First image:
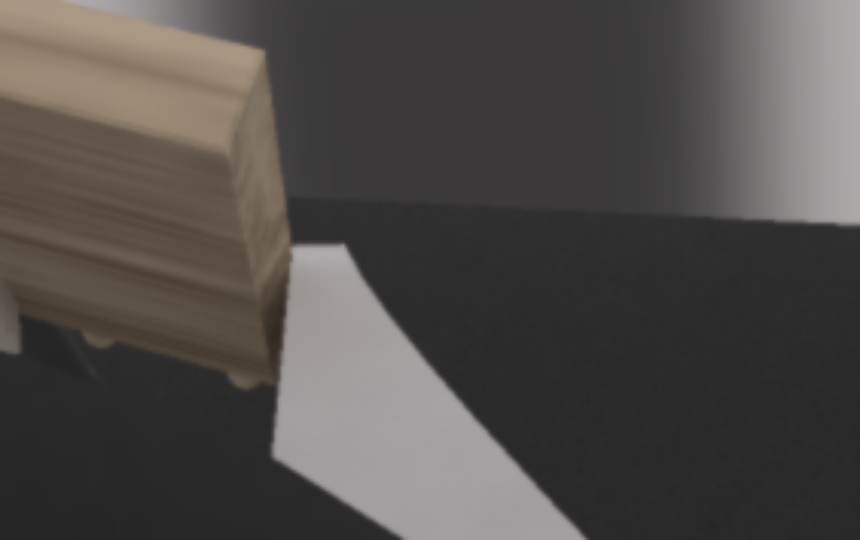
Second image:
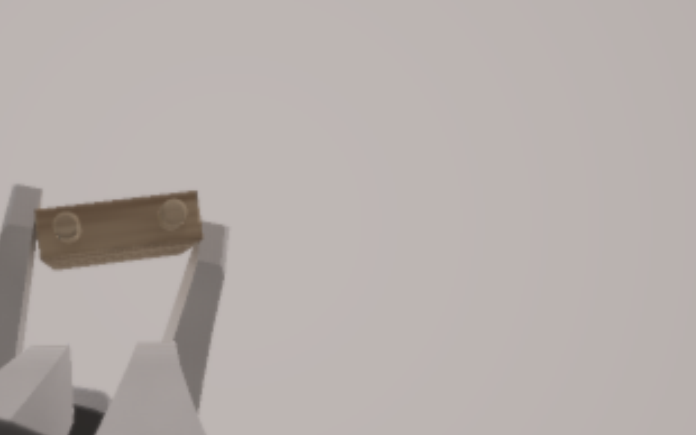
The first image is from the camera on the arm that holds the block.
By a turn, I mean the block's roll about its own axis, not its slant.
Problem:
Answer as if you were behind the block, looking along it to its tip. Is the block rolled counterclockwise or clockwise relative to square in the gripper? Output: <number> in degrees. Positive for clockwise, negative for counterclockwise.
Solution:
18

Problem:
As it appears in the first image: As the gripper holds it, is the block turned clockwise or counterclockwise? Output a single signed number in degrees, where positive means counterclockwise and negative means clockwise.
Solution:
-18
